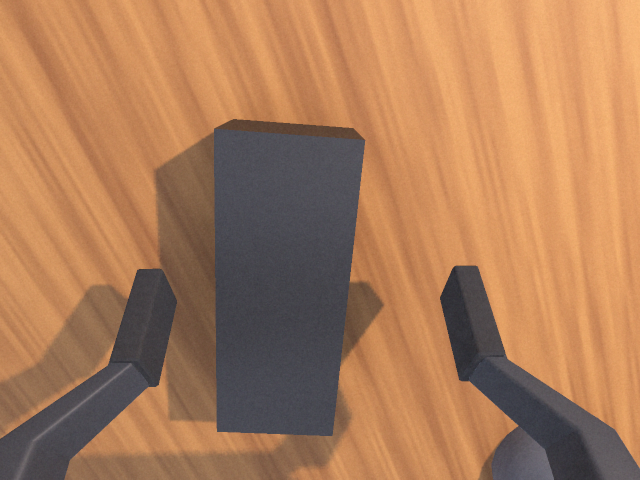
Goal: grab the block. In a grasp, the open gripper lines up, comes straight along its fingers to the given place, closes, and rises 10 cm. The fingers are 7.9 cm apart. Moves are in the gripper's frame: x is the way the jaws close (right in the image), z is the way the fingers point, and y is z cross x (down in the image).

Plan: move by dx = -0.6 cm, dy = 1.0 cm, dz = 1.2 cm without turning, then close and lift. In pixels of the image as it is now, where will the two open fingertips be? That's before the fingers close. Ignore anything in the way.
[166, 270] and [411, 268]

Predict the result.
It's held firmly, and lifts cleanly.

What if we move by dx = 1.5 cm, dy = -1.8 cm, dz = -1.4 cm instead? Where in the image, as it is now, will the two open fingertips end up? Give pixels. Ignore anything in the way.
[206, 291] and [540, 287]

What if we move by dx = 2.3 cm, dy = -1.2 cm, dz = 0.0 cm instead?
[245, 258] and [539, 255]
